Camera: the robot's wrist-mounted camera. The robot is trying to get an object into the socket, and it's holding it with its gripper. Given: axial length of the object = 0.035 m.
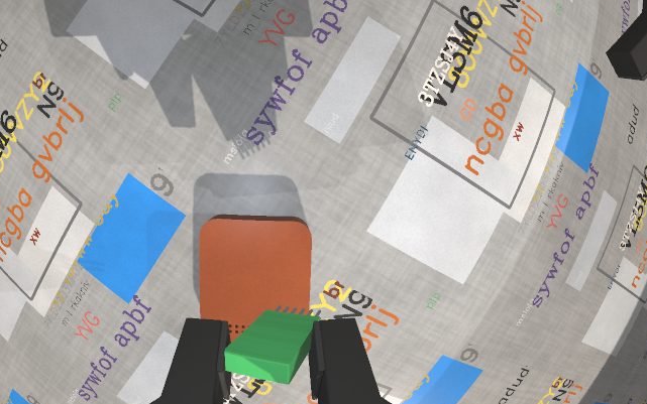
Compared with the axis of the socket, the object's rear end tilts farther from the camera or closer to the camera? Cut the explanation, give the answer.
Farther
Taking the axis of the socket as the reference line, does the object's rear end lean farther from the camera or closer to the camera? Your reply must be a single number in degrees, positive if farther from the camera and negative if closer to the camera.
3
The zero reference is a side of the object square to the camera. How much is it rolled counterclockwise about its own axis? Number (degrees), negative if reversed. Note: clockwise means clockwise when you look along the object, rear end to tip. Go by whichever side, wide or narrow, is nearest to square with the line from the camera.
31
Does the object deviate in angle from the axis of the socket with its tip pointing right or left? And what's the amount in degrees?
19° right
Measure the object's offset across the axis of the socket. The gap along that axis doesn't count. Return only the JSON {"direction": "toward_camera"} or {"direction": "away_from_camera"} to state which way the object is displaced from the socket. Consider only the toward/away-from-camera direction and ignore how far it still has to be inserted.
{"direction": "toward_camera"}
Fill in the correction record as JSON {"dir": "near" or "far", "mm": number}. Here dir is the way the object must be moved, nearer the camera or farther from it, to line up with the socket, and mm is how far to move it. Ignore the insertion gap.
{"dir": "far", "mm": 22}
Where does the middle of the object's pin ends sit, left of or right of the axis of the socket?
Right
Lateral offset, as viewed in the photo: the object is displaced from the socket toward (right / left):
Right
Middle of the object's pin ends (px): (299, 312)
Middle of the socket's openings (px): (233, 329)
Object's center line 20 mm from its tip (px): (277, 341)
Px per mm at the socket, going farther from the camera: 2.1
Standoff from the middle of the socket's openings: 26 mm
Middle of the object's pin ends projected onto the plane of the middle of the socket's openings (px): (296, 285)
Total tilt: 20°
